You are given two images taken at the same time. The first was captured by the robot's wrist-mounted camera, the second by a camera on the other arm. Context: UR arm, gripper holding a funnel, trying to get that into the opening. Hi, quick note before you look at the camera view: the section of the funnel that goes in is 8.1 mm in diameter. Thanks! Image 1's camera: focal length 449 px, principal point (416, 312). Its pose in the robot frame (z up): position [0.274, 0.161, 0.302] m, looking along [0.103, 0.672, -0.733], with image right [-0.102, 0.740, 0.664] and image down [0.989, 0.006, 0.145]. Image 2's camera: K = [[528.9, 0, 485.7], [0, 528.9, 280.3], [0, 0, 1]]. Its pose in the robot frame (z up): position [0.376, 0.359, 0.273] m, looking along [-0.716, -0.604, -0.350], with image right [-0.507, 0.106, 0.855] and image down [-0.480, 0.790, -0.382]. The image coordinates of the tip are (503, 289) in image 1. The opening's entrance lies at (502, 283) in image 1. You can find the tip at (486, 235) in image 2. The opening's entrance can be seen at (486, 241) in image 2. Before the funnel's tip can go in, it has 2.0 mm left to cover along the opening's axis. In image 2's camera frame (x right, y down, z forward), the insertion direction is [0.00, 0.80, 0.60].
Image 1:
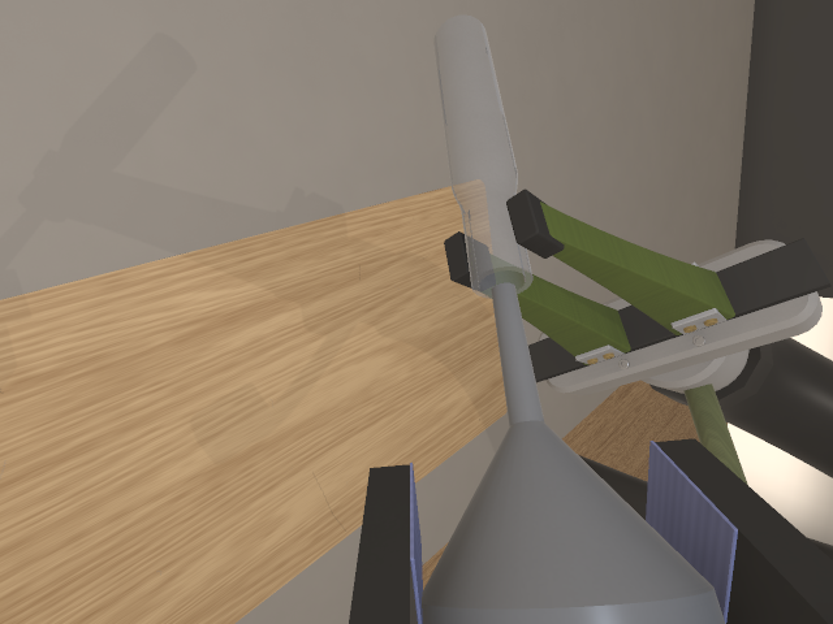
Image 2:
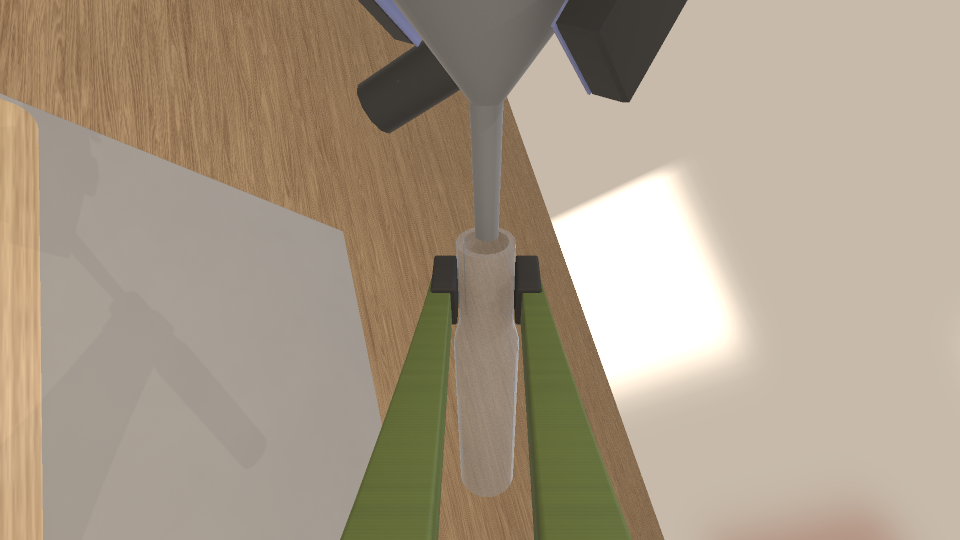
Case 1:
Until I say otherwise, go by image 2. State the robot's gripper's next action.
It's lined up and straight, so slide it straight in.
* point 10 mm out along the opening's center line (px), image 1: (507, 315)
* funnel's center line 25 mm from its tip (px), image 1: (518, 376)
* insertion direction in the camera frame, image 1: [-0.06, -0.88, 0.47]
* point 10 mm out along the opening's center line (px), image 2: (485, 209)
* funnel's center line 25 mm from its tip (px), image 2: (486, 149)
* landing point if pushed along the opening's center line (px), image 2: (486, 241)
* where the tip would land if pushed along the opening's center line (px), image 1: (502, 282)
